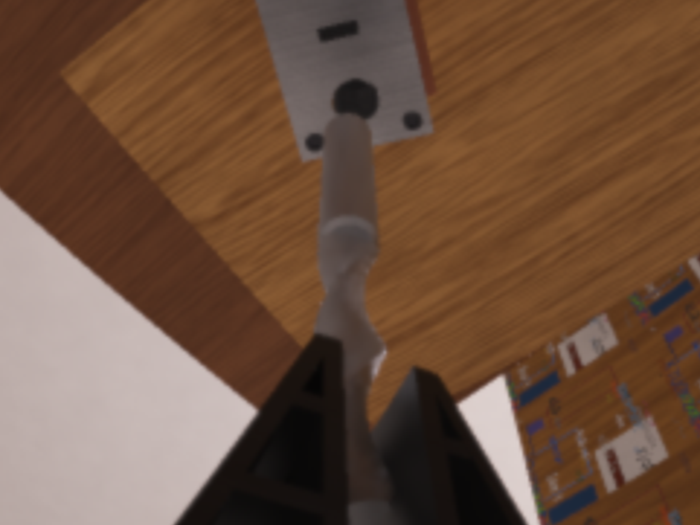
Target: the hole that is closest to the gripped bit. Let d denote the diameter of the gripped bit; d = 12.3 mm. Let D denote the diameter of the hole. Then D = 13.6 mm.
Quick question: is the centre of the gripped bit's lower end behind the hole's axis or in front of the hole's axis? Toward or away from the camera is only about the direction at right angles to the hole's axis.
In front

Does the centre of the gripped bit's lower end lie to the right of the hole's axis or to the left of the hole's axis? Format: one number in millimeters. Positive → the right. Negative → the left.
-2.8

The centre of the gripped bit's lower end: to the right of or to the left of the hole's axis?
Left
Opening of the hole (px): [356, 102]
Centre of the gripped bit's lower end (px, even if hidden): [347, 133]
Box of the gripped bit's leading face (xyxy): [328, 116, 366, 151]
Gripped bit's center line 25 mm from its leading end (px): [348, 175]
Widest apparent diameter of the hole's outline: 46 px
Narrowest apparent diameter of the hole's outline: 43 px
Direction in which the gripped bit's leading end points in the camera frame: [0.05, -0.50, 0.87]
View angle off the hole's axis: 19°

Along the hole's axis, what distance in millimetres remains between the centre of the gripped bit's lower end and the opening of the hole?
Hard to tell from this far: about 30 to 55 mm. A closer look would settle it.
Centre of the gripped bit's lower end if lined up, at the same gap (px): [359, 143]
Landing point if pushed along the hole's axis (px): [346, 93]
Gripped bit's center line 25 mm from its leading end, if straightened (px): [348, 173]
